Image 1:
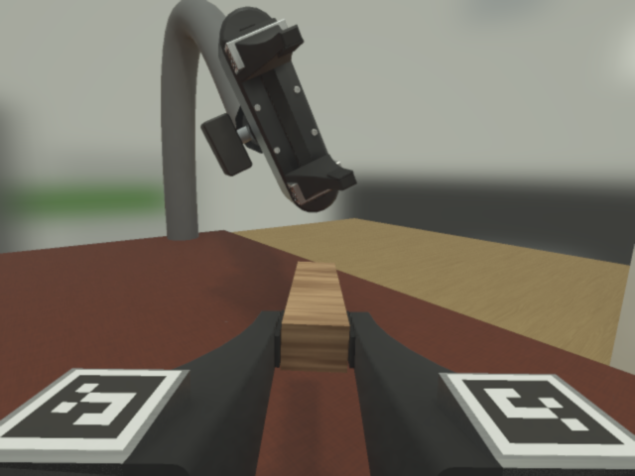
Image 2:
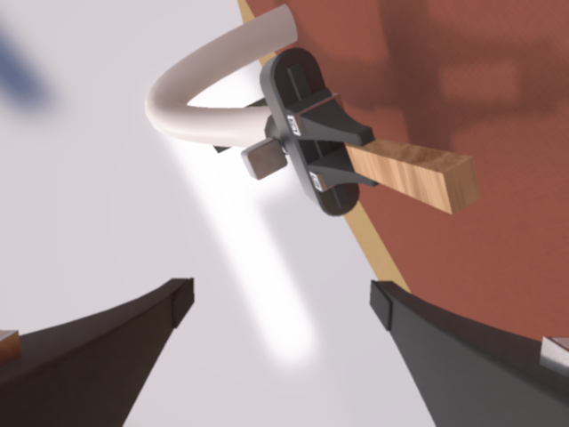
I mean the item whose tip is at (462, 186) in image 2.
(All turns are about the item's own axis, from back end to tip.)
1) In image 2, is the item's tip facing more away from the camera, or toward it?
toward
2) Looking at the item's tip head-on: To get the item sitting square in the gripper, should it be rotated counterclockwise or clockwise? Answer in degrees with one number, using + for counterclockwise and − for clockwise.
-2
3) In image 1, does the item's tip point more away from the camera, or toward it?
away
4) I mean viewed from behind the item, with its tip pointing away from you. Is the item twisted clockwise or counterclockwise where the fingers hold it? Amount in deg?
clockwise, 2°
